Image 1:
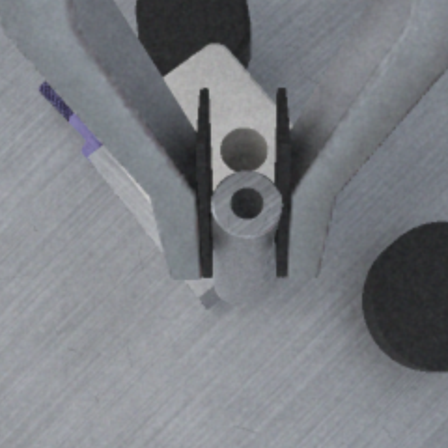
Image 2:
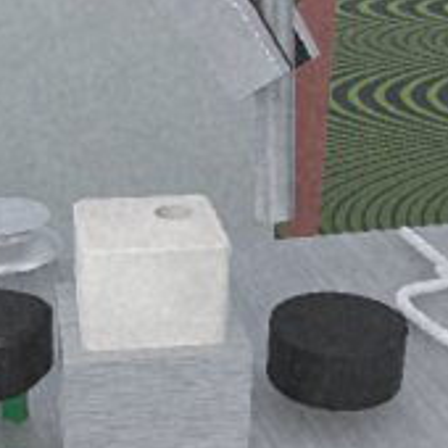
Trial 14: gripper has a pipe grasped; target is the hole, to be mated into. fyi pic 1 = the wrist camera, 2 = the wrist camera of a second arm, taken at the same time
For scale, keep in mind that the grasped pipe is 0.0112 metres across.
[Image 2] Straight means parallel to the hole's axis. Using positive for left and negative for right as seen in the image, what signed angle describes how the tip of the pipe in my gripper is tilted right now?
-4°

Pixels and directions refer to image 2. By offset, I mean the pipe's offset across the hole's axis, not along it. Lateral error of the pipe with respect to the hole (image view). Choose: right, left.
Right

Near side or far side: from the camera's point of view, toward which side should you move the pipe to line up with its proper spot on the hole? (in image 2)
Far side

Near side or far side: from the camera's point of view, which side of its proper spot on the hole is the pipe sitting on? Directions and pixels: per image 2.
Near side

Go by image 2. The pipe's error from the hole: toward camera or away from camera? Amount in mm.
Toward camera, 16.7 mm.

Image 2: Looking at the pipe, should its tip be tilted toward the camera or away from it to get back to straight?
away

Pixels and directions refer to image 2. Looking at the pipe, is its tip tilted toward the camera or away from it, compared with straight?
toward

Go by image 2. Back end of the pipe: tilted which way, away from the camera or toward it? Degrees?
Away from the camera, 4°
